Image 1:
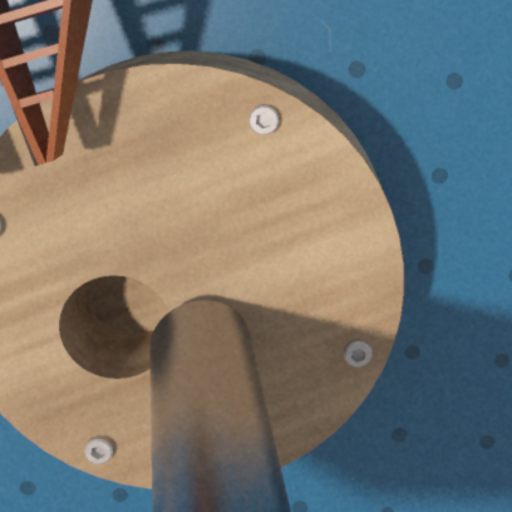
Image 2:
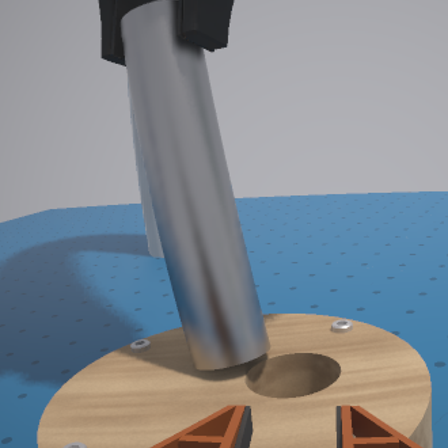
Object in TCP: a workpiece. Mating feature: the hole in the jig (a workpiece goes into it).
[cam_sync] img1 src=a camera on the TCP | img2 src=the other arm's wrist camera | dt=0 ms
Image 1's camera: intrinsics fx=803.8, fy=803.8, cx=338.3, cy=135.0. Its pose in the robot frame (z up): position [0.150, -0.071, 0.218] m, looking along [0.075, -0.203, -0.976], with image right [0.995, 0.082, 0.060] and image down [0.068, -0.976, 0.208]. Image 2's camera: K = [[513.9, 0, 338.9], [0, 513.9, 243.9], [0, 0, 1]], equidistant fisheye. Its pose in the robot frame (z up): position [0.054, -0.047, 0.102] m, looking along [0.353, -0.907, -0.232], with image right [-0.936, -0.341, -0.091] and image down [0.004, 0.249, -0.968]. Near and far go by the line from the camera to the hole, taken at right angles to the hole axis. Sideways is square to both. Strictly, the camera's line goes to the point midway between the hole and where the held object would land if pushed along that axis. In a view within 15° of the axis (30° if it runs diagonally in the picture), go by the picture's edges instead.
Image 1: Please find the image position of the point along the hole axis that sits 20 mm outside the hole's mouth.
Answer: (96, 369)
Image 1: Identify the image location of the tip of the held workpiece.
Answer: (200, 344)
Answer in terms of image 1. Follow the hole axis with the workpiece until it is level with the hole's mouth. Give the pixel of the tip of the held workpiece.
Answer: (201, 339)
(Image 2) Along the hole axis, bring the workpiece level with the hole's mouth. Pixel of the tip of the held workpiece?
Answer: (233, 363)
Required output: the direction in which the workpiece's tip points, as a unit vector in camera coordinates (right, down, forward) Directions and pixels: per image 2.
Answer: [0.22, 0.97, 0.08]
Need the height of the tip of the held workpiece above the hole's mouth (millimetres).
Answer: 3 mm
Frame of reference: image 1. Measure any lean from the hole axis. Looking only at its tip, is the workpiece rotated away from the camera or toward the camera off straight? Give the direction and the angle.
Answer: Toward the camera, 3°
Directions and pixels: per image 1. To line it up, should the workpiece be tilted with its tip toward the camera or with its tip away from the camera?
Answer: Tilt it 3° with its tip away from the camera.
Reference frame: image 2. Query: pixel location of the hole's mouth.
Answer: (292, 373)
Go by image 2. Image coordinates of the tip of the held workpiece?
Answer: (232, 355)
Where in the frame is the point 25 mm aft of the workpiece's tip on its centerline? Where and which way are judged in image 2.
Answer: (210, 273)
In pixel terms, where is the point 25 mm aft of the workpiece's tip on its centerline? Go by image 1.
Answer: (208, 410)
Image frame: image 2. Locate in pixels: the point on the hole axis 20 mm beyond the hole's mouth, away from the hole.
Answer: (283, 306)
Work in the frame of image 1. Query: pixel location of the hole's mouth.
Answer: (115, 327)
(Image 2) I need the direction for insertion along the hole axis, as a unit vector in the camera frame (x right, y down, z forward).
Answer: [0.09, 0.97, 0.23]
